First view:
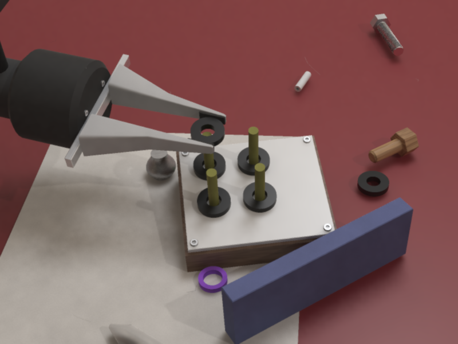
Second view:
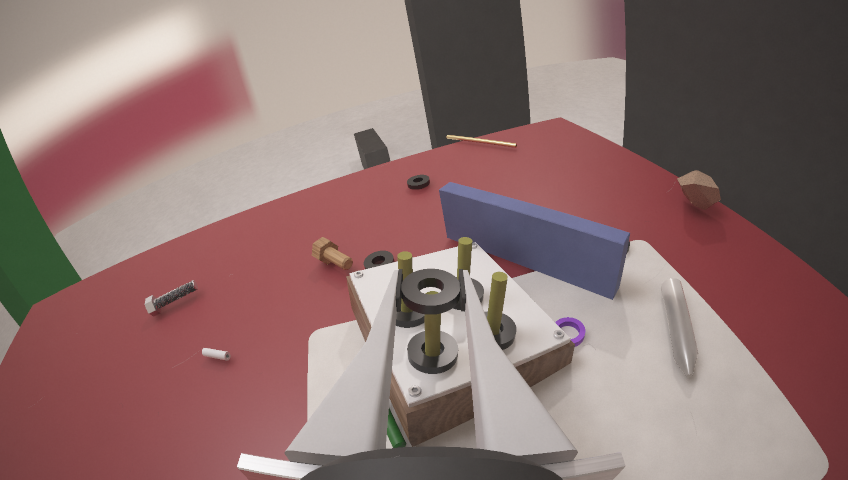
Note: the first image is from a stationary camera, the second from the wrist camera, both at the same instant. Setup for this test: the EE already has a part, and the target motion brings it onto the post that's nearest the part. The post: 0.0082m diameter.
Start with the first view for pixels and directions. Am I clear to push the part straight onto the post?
Yes. It's lined up and straight, so guide it straight on.
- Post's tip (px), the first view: (206, 135)
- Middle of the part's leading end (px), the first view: (207, 134)
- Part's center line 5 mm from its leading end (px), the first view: (207, 130)
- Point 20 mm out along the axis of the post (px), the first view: (205, 119)
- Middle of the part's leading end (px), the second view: (430, 295)
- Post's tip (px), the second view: (432, 296)
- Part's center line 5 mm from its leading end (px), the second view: (430, 287)
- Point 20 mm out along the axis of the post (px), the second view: (432, 262)
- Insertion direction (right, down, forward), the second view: [0.00, 0.84, 0.54]
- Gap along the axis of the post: 0 mm
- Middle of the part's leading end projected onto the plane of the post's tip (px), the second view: (430, 295)
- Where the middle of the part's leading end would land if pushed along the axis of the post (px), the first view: (207, 134)
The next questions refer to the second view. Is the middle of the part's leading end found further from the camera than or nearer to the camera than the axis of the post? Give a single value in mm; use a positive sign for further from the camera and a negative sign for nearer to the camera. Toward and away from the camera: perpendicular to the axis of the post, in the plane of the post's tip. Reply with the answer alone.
1
